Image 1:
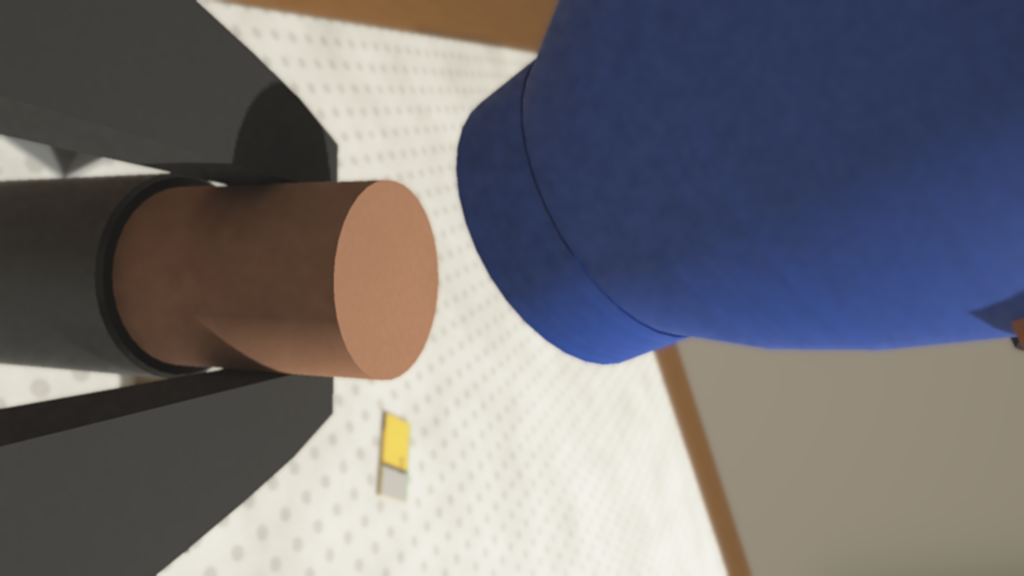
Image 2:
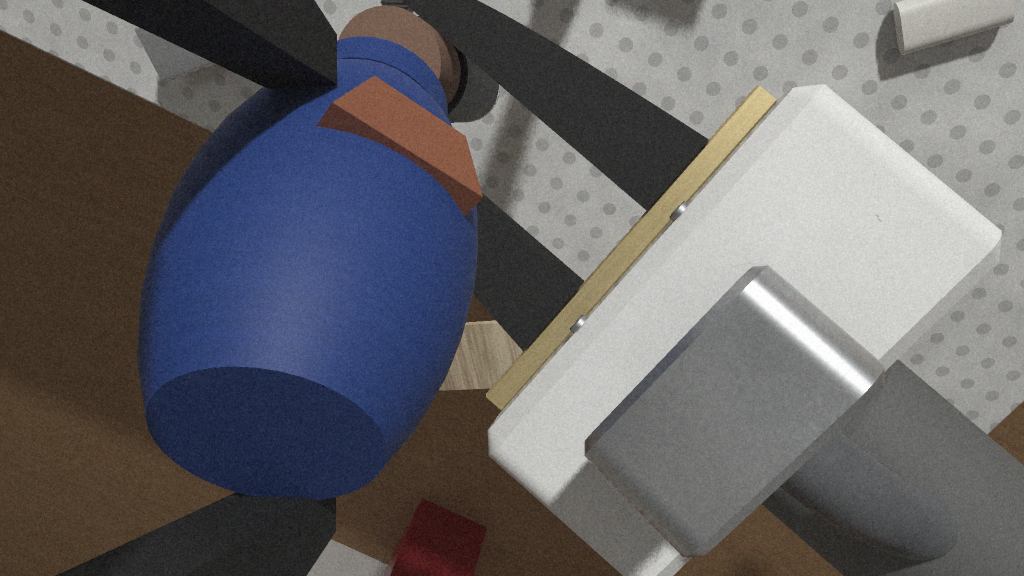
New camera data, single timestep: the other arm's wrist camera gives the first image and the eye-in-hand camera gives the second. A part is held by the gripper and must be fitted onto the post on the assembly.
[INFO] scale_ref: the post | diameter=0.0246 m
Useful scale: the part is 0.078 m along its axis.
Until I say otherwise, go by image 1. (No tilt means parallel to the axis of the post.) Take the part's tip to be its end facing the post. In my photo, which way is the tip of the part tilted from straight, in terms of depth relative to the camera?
Away from the camera
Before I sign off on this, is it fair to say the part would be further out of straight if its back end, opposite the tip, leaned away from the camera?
No
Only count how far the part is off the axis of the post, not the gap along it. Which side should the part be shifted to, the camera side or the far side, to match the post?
The far side, 8 mm.
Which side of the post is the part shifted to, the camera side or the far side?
The camera side, 8 mm.
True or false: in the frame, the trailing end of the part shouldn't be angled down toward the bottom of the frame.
False
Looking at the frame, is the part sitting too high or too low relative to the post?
Too high
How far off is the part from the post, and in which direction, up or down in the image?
6 mm up
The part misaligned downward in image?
No
